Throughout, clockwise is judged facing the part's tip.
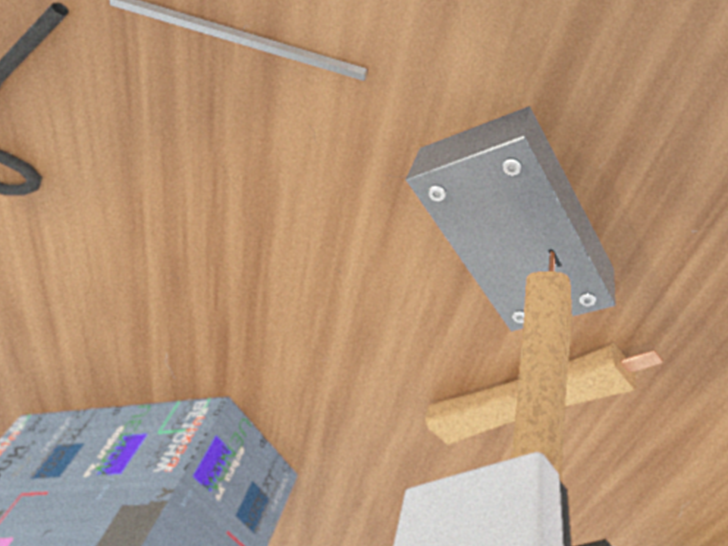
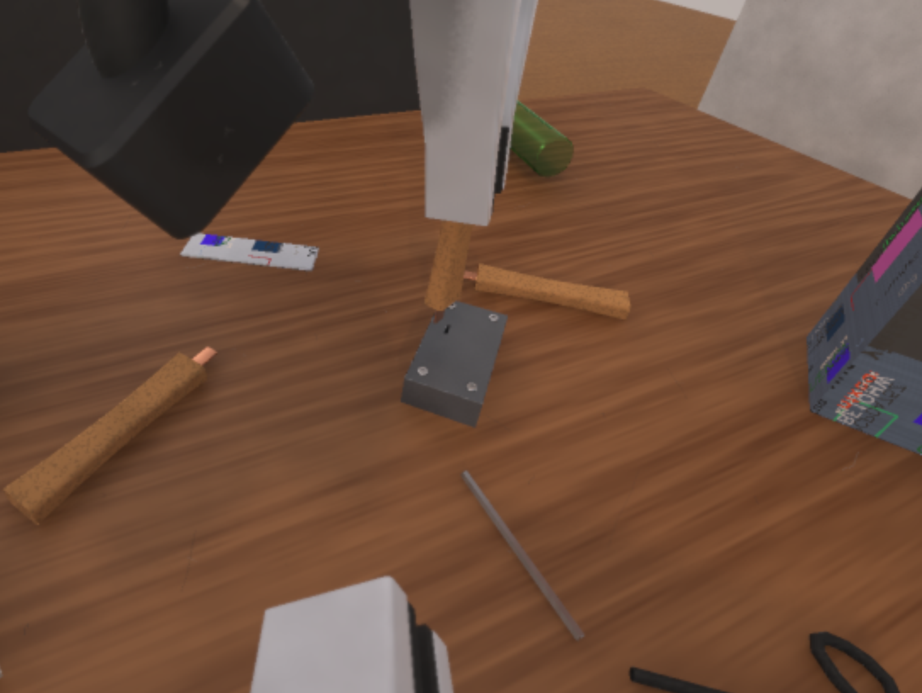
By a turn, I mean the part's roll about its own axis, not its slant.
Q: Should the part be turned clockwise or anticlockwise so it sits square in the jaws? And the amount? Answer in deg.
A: Clockwise, 20.9°
